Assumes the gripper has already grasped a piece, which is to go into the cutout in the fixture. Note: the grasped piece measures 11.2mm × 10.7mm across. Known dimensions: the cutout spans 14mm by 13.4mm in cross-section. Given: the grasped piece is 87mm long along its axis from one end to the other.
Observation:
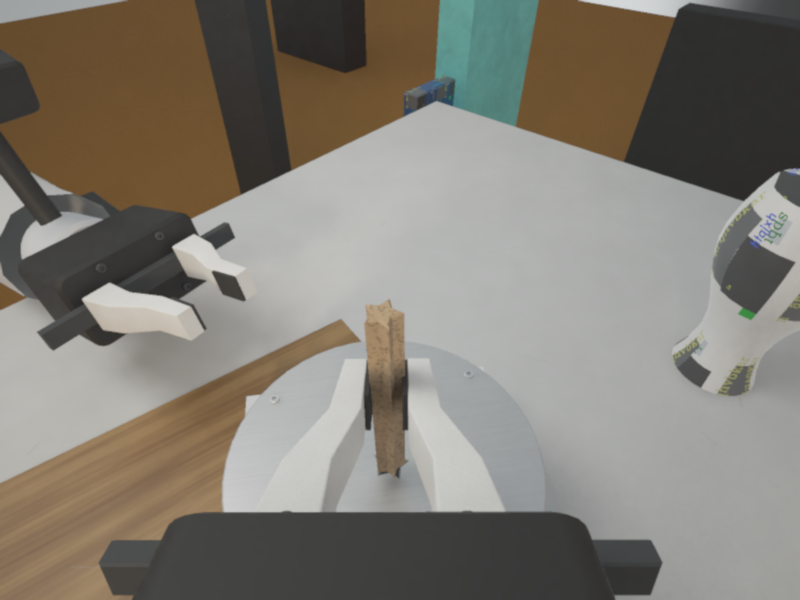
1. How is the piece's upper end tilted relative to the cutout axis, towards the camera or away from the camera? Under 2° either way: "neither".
neither
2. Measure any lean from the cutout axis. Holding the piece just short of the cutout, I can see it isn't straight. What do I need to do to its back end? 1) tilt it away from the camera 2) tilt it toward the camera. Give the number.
1
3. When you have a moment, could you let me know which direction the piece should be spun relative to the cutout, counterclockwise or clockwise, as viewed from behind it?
Counterclockwise
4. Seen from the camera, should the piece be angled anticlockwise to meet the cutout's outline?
Yes
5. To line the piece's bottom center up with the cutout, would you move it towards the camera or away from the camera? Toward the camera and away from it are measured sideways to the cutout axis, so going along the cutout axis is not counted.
away
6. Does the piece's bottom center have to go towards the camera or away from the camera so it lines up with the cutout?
away
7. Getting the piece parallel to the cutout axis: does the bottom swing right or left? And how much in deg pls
left, 1°
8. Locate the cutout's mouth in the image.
(391, 462)
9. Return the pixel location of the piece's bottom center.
(390, 464)
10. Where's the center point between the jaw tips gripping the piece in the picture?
(387, 376)
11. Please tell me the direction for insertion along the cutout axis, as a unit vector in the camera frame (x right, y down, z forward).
[-0.01, 0.73, 0.69]
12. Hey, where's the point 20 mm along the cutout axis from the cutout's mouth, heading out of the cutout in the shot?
(391, 436)
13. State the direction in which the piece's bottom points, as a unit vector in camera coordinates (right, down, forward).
[0.01, 0.71, 0.71]
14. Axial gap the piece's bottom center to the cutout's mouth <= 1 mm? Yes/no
no
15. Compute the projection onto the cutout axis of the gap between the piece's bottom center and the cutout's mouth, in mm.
6.7 mm
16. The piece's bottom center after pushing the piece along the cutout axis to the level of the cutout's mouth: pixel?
(390, 473)
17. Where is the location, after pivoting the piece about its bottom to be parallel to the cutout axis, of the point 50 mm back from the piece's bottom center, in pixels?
(390, 387)
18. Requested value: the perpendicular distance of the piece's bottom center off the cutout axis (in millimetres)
4.5 mm
